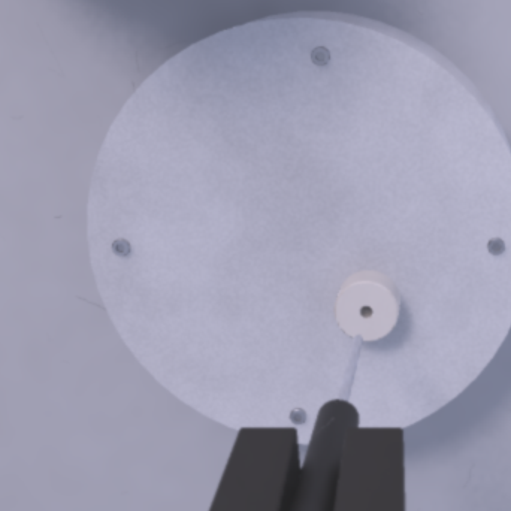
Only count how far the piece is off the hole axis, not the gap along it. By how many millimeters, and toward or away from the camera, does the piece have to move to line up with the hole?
1.0 mm away from the camera.
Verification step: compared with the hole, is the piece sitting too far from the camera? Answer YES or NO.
NO
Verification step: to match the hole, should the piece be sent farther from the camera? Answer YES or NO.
YES
